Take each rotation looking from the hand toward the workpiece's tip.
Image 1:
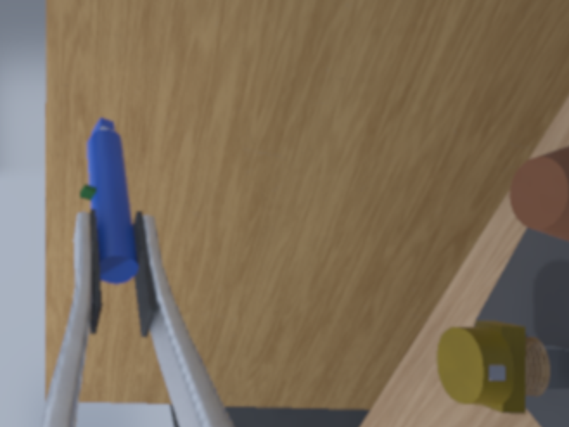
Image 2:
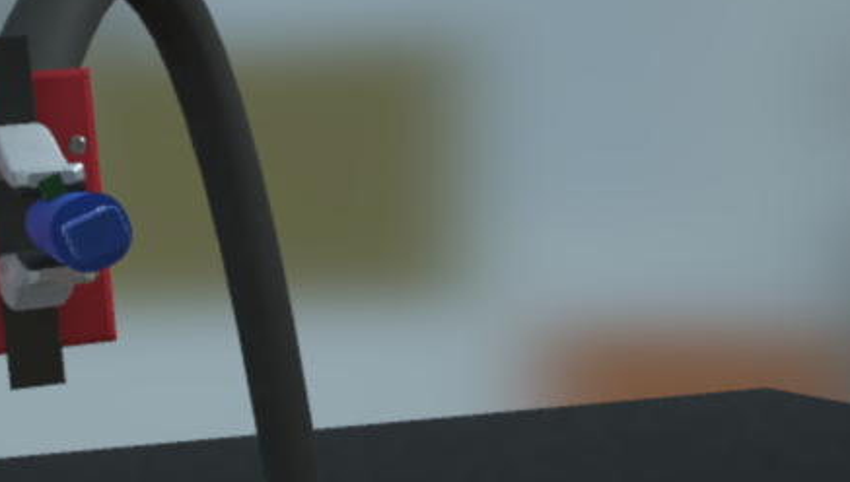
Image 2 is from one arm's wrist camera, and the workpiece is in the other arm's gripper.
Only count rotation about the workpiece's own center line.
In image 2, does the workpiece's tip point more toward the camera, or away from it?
Toward

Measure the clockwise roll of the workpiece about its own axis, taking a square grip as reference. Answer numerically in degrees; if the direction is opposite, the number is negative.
19.3

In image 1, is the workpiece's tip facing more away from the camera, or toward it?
Away
